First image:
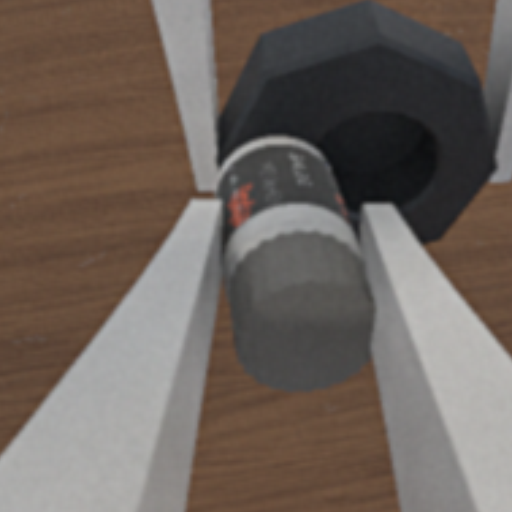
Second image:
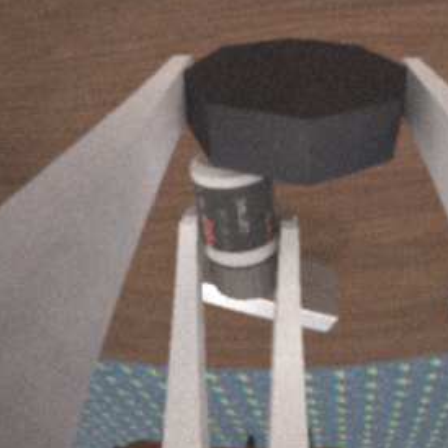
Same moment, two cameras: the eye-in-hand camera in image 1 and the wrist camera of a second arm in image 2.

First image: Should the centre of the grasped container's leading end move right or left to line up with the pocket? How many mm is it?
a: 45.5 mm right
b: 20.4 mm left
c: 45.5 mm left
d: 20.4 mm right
d

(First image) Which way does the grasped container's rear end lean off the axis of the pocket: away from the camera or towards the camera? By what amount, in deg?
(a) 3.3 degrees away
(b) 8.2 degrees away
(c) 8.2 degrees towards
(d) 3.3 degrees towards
c

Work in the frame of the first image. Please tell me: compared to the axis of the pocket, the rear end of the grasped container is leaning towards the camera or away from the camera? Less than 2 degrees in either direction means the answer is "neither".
Towards

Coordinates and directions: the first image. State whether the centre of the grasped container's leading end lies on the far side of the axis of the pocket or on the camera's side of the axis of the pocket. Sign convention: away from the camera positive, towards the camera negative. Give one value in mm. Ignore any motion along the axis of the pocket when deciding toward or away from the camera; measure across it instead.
-5.8

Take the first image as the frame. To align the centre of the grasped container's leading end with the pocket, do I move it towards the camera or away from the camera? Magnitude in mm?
Away, 5.8 mm

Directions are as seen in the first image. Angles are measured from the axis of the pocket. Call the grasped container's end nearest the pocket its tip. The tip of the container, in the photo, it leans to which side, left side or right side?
left

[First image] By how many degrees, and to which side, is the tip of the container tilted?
6.4° to the left
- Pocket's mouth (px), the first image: (376, 169)
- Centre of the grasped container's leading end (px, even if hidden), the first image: (273, 185)
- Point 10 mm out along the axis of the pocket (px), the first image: (383, 201)
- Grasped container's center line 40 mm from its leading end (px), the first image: (305, 325)
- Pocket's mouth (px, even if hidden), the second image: (307, 125)
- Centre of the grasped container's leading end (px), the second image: (229, 154)
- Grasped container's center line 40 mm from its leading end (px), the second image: (245, 272)
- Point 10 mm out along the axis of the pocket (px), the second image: (305, 157)
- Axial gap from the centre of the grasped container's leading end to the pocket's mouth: 7.7 mm
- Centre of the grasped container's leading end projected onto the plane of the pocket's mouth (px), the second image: (228, 129)
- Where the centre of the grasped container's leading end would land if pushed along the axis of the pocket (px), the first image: (271, 160)

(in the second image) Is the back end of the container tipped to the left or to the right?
right
